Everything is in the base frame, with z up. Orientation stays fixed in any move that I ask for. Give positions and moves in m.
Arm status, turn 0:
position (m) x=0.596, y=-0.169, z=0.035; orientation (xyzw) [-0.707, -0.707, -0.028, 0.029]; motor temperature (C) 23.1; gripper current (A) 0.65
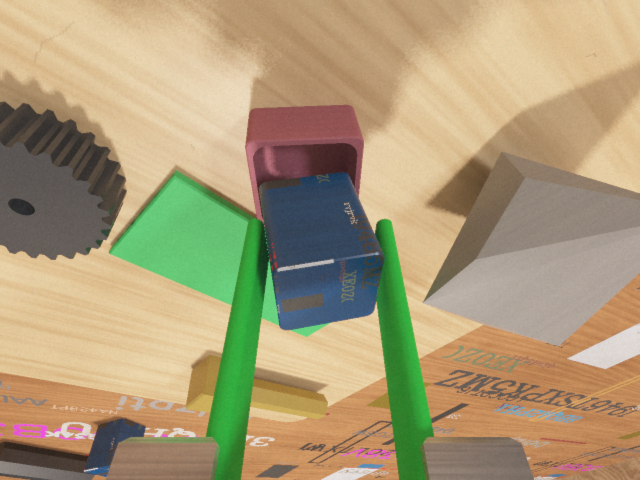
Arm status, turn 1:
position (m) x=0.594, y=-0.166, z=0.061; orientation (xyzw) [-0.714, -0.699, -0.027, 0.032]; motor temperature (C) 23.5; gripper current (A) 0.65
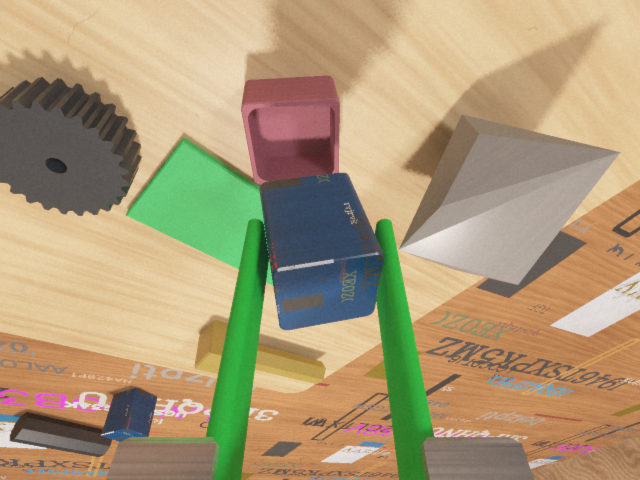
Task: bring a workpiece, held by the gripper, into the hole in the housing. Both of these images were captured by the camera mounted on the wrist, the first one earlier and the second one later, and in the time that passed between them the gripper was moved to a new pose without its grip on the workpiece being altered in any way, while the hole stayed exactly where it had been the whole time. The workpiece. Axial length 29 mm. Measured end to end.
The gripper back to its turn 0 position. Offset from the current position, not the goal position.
x=0.002, y=-0.003, z=-0.026

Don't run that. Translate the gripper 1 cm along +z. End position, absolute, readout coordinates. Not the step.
x=0.594, y=-0.166, z=0.071
